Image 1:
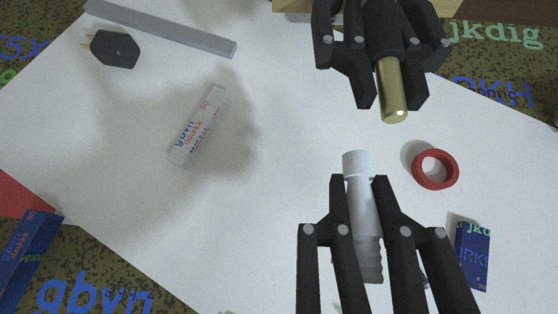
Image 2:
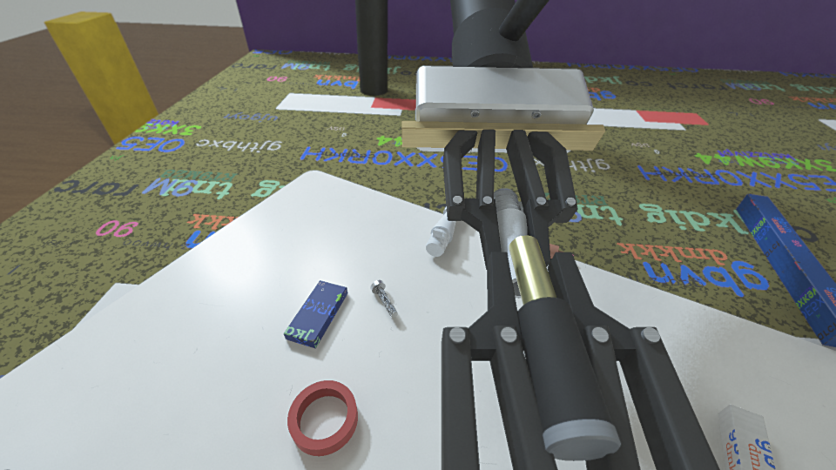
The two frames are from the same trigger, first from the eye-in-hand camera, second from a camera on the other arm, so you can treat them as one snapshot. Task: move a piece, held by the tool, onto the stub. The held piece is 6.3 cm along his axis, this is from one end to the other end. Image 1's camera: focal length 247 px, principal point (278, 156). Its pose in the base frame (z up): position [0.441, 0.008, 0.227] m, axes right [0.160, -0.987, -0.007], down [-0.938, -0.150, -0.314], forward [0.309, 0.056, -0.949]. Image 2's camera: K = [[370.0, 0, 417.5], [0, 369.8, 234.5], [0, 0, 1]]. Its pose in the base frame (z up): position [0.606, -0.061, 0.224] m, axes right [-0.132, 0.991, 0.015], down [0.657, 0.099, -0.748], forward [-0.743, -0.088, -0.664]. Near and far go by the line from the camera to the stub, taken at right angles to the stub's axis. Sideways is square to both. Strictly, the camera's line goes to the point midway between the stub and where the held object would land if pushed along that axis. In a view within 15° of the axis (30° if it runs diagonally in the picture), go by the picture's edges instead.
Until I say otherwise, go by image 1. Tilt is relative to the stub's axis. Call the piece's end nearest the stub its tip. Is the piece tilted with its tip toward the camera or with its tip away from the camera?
It's tilted 2° with its tip away from the camera.
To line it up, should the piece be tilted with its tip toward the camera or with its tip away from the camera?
Tilt it 2° with its tip toward the camera.
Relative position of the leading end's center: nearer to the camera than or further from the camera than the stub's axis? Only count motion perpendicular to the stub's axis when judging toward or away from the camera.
Further
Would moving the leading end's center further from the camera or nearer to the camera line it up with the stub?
Nearer
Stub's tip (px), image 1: (394, 119)
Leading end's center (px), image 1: (356, 155)
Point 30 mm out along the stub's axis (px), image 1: (404, 186)
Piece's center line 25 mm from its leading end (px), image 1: (359, 199)
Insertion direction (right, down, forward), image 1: [0.03, -0.94, 0.34]
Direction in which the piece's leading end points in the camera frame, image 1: [0.05, -0.93, 0.37]
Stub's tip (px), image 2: (522, 243)
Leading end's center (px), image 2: (522, 288)
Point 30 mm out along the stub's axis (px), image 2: (508, 195)
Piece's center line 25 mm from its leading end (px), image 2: (513, 247)
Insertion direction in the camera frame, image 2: [0.00, 0.69, -0.73]
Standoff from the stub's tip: 4.8 mm
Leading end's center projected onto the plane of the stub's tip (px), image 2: (524, 296)
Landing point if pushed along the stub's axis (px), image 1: (355, 147)
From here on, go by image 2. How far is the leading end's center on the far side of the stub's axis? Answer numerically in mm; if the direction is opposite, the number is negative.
33.4
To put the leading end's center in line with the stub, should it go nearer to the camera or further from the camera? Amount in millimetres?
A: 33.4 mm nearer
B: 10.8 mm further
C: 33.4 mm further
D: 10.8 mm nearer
A
